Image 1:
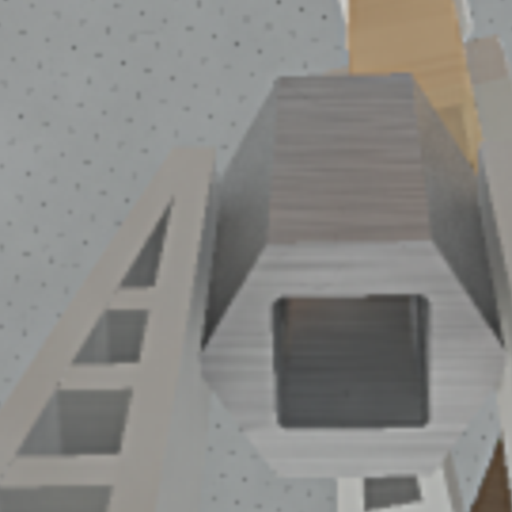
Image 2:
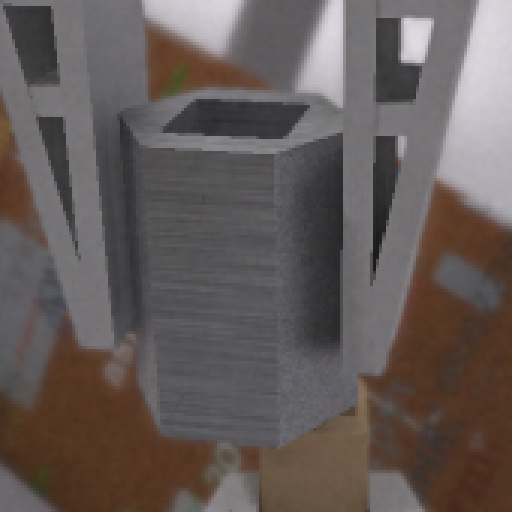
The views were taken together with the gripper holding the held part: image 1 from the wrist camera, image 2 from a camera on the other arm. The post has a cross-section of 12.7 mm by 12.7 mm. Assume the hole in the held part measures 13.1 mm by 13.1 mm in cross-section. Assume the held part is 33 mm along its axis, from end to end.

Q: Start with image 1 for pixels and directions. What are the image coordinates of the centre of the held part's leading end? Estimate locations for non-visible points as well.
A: [347, 175]
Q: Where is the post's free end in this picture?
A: [422, 156]
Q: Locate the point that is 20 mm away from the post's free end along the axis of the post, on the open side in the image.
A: [435, 259]
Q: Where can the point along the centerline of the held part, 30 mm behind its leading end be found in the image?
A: [351, 344]
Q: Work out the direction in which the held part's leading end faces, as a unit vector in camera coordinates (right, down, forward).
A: [0.03, -0.36, 0.93]
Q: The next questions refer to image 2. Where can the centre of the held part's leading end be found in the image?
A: [245, 394]
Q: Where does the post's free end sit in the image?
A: [313, 394]
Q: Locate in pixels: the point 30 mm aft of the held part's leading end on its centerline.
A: [238, 144]
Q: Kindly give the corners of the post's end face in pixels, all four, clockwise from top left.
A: [270, 373], [357, 373], [360, 416], [267, 416]
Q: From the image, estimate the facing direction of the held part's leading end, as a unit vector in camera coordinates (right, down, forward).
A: [0.01, 0.89, 0.45]
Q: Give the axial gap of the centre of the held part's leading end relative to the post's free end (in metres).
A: 0.000 m
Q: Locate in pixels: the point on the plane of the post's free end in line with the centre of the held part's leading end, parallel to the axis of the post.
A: [245, 395]
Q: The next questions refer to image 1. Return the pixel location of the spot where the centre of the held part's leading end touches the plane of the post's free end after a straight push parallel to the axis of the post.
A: [347, 174]
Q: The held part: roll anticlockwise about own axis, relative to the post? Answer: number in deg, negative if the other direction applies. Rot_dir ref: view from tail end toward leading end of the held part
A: -12
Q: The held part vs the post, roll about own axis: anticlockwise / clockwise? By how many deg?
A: Clockwise, 12°
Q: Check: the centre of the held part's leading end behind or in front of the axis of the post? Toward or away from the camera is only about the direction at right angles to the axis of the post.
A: Behind
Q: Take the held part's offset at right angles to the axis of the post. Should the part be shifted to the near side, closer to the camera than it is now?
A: Yes
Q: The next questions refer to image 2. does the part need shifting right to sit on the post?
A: yes
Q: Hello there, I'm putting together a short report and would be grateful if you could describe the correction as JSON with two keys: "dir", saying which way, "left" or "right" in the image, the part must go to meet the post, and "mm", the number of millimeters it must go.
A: {"dir": "right", "mm": 8}
